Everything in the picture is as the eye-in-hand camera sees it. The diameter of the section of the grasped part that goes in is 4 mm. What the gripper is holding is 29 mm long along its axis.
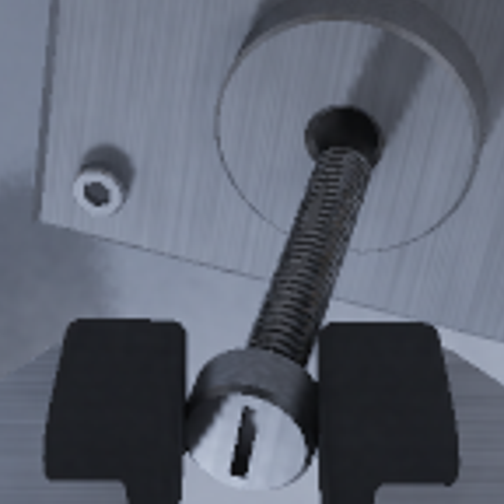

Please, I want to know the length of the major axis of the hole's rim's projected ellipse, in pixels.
66

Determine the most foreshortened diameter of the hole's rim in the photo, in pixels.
57

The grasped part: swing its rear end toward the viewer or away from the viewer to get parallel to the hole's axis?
Toward

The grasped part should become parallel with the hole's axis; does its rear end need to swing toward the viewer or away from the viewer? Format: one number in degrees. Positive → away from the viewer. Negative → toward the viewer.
-2

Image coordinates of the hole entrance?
(344, 140)

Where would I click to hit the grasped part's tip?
(343, 170)

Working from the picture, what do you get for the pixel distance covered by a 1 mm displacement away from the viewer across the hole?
13.0

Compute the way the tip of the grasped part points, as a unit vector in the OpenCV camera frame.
[0.23, -0.59, 0.77]

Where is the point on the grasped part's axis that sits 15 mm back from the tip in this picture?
(297, 296)

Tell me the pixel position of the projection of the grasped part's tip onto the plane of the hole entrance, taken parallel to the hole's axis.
(343, 168)

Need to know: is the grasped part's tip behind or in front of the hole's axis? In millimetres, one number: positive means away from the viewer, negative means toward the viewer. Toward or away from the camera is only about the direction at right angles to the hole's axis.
2.0

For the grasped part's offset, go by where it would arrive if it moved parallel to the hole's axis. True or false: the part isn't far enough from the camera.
False

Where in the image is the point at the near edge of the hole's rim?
(354, 113)

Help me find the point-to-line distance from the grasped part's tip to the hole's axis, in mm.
2.1
